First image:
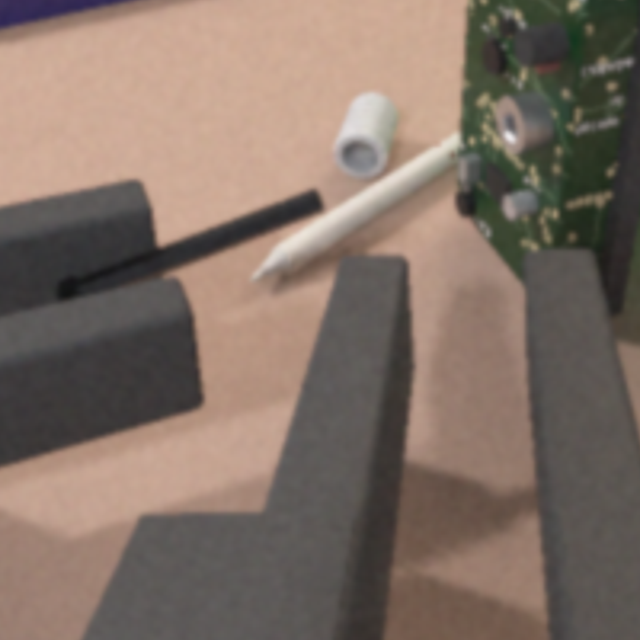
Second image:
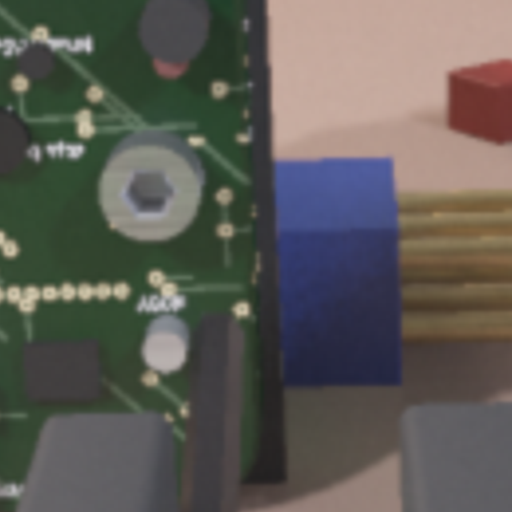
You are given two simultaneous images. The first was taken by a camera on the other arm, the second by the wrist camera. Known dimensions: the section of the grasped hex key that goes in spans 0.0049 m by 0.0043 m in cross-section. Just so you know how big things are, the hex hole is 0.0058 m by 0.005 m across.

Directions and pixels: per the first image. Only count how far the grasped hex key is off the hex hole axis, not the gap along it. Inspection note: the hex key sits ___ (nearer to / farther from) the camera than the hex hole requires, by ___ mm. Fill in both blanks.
Nearer to, 8.1 mm
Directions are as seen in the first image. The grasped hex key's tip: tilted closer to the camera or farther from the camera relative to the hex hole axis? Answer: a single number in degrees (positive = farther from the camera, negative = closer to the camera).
-5
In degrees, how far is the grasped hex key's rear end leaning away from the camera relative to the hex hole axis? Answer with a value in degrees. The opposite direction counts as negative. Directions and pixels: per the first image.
5
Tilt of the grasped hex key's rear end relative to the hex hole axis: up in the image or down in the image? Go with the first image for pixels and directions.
Down
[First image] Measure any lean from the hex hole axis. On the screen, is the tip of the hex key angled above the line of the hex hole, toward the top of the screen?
Yes
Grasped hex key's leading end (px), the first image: (320, 199)
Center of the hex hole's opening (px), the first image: (509, 125)
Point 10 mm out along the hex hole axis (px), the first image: (465, 134)
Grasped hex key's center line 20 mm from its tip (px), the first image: (214, 240)
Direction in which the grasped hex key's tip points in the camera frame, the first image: [0.89, -0.35, 0.28]
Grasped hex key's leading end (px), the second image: (218, 330)
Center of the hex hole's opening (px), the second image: (149, 193)
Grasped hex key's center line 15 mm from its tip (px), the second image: (213, 418)
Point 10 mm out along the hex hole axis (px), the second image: (142, 220)
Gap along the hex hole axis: 44.2 mm
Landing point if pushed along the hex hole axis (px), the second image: (235, 192)
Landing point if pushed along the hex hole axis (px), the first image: (534, 151)
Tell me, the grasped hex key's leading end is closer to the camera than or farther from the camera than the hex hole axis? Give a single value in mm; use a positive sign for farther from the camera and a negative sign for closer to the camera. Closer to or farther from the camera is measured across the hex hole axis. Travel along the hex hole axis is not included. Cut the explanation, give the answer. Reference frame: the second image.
-2.2
